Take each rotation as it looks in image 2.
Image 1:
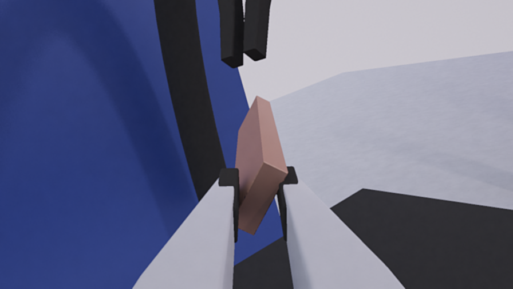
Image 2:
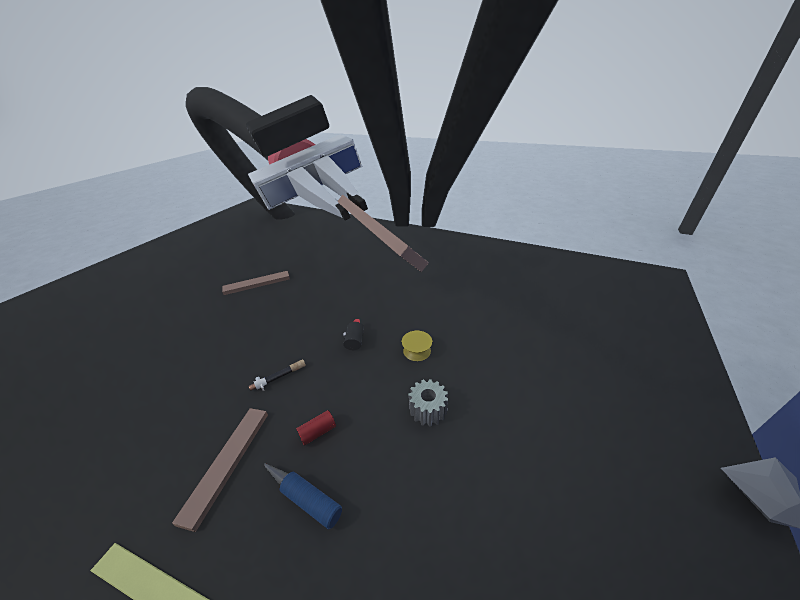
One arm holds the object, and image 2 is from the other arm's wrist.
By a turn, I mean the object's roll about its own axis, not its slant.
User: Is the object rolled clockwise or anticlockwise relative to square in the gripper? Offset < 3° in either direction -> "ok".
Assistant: Anticlockwise
